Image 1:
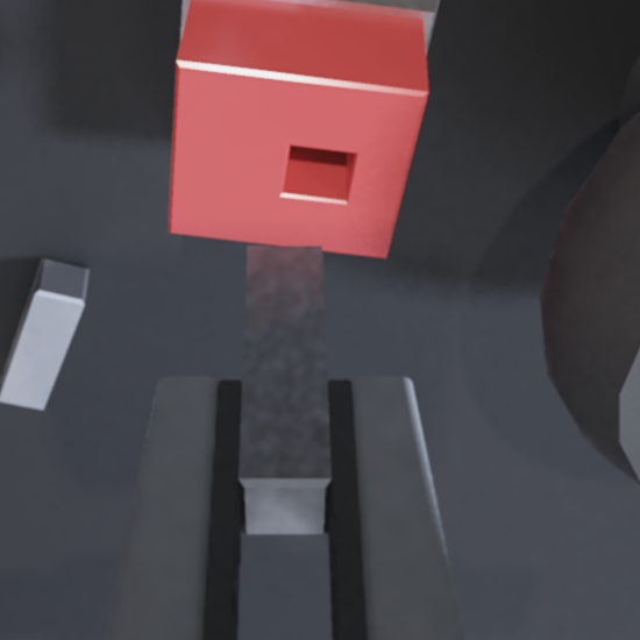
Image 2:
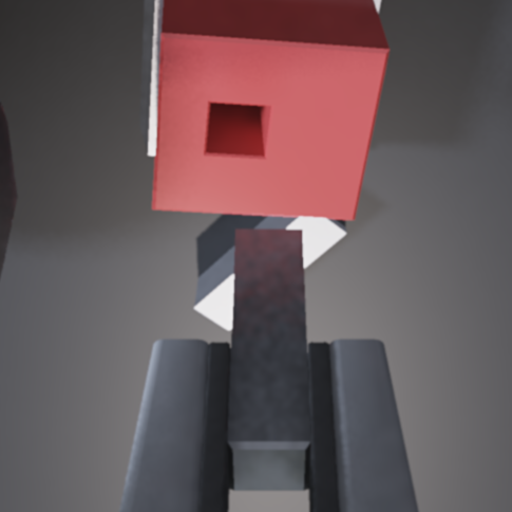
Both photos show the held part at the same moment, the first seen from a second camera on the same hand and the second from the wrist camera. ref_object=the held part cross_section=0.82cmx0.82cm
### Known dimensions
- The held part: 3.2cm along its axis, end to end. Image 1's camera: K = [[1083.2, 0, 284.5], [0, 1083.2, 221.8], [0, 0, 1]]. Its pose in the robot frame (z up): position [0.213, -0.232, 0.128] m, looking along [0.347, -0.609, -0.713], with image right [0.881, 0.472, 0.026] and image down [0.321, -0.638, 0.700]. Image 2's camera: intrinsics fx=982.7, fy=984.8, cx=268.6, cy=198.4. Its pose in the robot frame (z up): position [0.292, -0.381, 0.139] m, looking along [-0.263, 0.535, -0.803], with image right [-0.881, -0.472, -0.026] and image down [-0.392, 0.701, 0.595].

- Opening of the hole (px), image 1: (318, 175)
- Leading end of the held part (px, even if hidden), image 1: (284, 269)
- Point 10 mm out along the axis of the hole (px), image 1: (315, 228)
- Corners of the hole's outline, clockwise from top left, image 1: (289, 146), (355, 154), (345, 202), (282, 194)
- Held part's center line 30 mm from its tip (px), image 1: (284, 492)
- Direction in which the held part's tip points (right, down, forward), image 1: [0.00, -0.65, 0.76]
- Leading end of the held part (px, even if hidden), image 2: (269, 250)
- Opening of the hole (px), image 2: (238, 130)
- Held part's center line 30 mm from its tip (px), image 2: (269, 453)
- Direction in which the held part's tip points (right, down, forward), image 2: [0.00, -0.65, 0.76]
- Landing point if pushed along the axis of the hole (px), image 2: (260, 155)
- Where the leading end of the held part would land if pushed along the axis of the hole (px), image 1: (294, 149)
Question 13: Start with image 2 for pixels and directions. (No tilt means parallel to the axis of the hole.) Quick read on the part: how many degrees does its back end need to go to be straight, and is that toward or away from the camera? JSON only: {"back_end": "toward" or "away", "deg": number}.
{"back_end": "toward", "deg": 3}
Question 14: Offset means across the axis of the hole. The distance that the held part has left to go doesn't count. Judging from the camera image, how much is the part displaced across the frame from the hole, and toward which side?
2.9 mm toward the right
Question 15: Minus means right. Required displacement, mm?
2.9 mm
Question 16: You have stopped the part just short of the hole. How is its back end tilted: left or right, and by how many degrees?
Left, 3°
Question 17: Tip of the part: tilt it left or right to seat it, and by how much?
Left by 3°
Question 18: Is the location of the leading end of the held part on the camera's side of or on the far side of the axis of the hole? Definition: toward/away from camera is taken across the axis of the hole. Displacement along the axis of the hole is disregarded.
Far side
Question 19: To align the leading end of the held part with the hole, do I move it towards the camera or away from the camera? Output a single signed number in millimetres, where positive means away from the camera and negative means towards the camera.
-4.4
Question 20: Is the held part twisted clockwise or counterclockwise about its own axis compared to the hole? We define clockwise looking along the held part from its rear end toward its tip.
Counterclockwise
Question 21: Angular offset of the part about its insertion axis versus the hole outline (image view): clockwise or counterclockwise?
counterclockwise
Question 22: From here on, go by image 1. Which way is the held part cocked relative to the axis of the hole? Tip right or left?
Left
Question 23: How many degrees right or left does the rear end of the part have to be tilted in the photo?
3° left.
